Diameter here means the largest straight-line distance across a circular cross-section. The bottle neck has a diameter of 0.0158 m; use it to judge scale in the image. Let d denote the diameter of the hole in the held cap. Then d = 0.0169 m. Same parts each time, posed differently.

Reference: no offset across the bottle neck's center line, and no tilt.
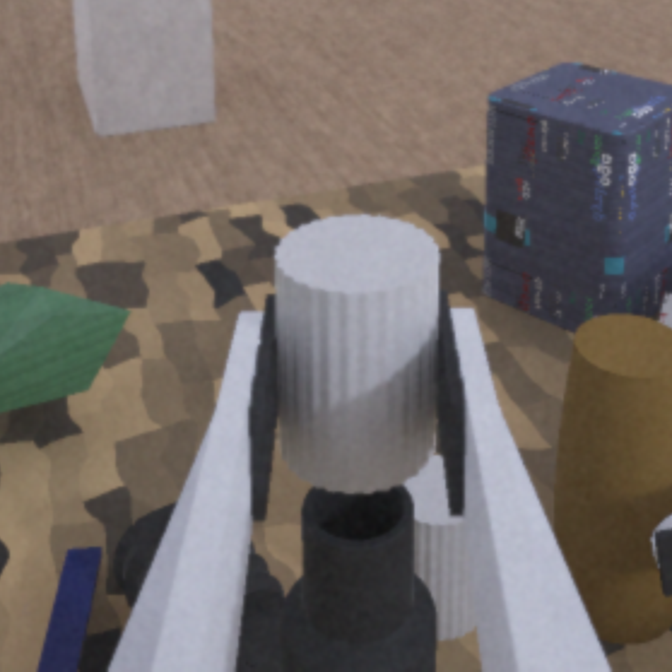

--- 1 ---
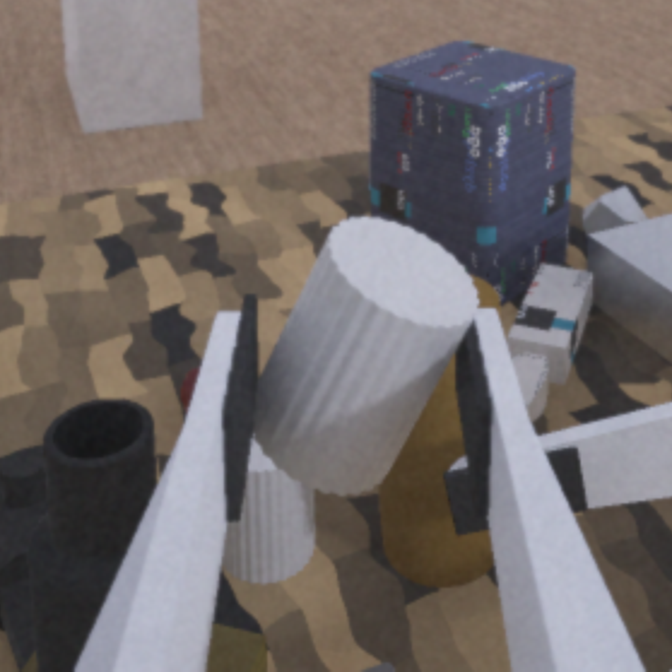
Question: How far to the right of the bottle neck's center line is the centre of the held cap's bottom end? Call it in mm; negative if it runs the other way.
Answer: +30.9
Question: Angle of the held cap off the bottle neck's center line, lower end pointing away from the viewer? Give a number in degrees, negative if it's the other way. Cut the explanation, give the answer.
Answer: +10
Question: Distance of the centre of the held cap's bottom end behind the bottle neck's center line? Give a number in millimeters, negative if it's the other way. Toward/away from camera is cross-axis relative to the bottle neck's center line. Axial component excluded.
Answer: -14.9

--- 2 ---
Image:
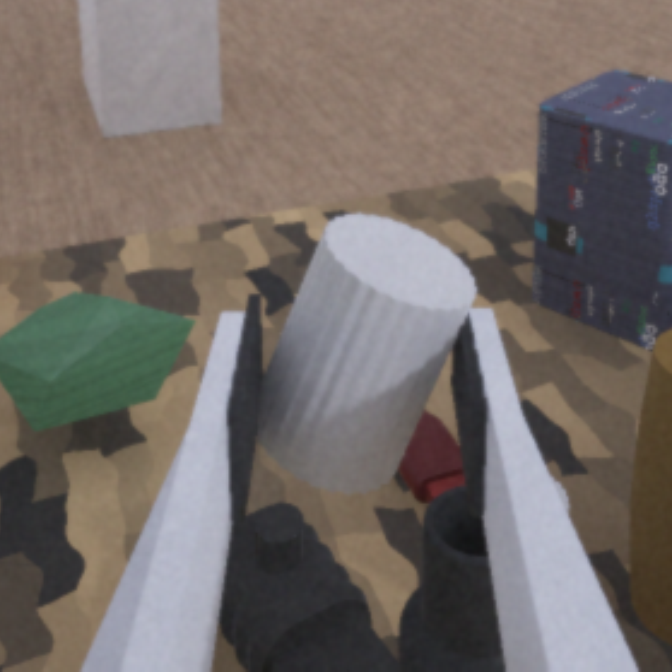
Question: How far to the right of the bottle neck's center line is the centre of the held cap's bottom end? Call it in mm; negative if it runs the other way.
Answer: -21.6
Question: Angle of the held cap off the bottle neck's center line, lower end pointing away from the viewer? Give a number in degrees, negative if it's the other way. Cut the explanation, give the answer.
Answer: -1
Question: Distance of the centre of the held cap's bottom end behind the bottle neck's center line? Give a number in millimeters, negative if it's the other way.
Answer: -1.3

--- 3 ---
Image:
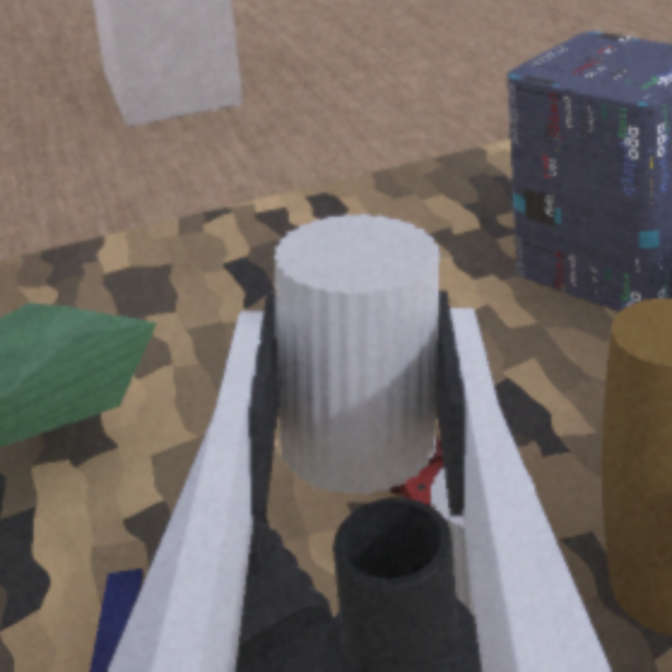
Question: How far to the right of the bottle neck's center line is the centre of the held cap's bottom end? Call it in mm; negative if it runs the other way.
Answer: -3.4
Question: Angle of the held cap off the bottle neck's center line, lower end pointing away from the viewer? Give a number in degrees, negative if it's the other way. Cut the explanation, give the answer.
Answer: -1
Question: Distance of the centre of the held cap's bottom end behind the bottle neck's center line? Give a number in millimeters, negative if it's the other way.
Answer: +8.4
